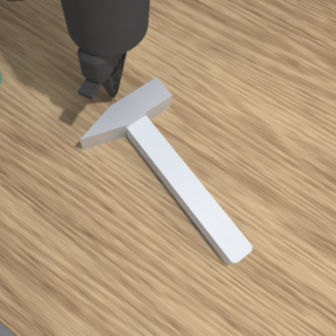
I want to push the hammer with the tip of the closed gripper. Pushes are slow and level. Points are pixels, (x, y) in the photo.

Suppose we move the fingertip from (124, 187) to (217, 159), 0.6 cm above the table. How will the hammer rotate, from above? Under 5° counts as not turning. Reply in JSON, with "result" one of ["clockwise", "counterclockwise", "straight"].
{"result": "counterclockwise"}
